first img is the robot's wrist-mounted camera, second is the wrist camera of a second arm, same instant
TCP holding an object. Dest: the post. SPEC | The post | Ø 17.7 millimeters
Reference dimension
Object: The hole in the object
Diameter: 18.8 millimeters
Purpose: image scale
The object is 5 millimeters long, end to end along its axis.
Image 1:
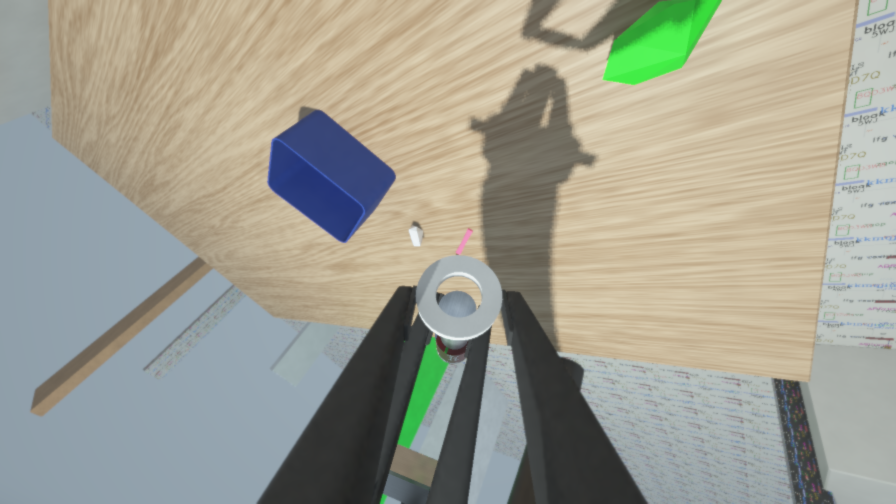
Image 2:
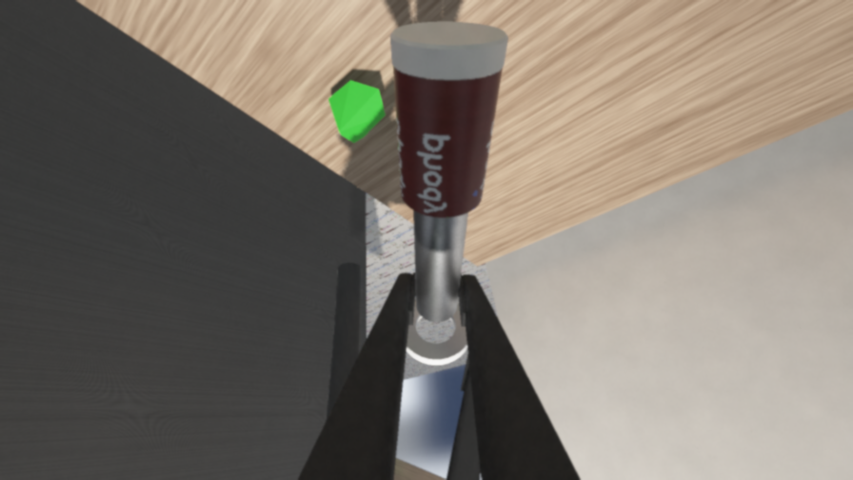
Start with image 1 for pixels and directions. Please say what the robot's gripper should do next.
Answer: It's lined up and straight, so guide it straight on.
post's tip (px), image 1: (457, 309)
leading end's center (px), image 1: (458, 297)
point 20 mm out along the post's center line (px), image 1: (458, 295)
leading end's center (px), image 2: (435, 324)
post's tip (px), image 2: (436, 304)
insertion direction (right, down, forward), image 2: [0.00, -0.72, -0.69]
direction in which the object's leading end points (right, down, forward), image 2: [0.00, -0.72, -0.69]
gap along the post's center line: 1.7 cm
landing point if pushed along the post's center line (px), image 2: (436, 304)
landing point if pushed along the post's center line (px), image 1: (457, 308)
